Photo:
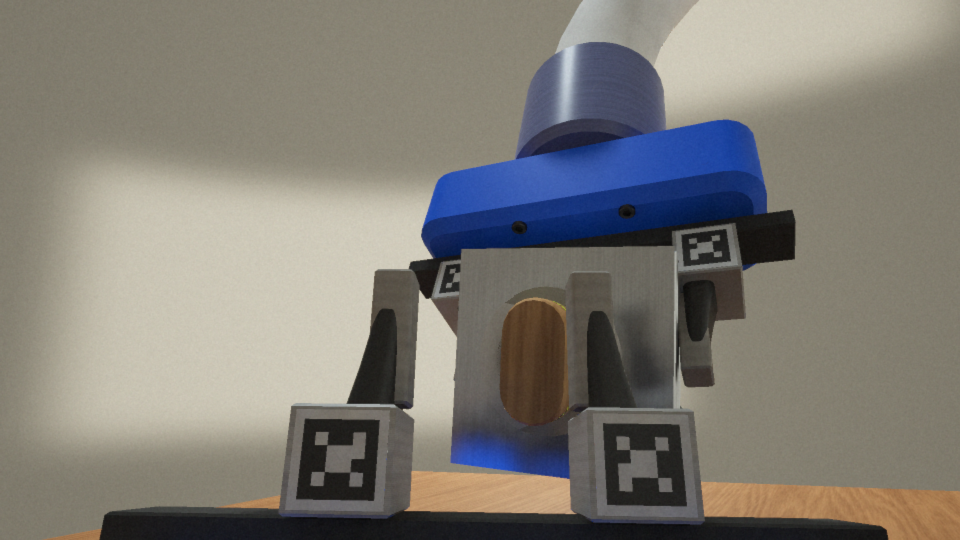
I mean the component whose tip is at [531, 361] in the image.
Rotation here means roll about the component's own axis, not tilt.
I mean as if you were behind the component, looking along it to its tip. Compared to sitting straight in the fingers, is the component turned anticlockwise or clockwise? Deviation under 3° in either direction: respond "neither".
anticlockwise

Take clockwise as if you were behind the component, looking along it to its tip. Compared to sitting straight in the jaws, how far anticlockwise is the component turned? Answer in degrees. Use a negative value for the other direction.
+6

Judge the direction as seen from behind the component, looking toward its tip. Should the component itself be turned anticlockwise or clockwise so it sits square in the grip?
clockwise

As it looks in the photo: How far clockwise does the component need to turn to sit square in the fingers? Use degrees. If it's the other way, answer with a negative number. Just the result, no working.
-6
